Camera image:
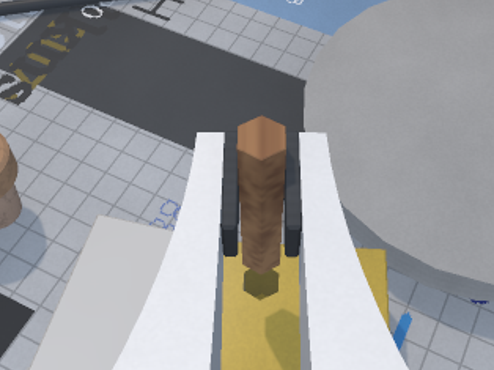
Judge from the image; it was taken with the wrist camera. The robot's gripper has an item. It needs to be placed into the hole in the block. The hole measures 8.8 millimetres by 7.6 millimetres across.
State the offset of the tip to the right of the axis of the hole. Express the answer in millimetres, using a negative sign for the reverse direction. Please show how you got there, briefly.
Tip at [261, 255], hole at [261, 281]
Gap along the axis ≈ 15.7 mm
Pushed straight in, it lands at [261, 289]
Its miss has a component of 0.0 px to the left
Scale that way ≈ 4.61 px/mm
Offset = 0.0 / 4.61 = 0.0 mm
Final answer: 0.0

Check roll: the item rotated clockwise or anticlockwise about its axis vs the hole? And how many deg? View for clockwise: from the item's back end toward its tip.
anticlockwise, 3°

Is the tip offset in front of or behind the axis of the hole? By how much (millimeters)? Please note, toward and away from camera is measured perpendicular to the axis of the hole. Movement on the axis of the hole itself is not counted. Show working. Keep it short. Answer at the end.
Tip at [261, 255], hole at [261, 281]
Gap along the axis ≈ 15.7 mm
Pushed straight in, it lands at [261, 289]
Its miss has a component of 7.7 px toward the viewer
Scale that way ≈ 4.24 px/mm
Offset = 7.7 / 4.24 = 1.8 mm
Final answer: in front, 1.8 mm

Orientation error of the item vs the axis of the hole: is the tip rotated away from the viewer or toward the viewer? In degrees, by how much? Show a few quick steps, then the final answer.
If it were straight, the item would be seen about 28° from end-on
It's seen about 27° from end-on
Its back end leans 28 - 27 = 1° toward the viewer, so its tip points away from the viewer
Final answer: away, 1°
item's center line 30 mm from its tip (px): [261, 171]
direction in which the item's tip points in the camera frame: [-0.01, 0.56, 0.83]
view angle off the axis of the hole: 26°
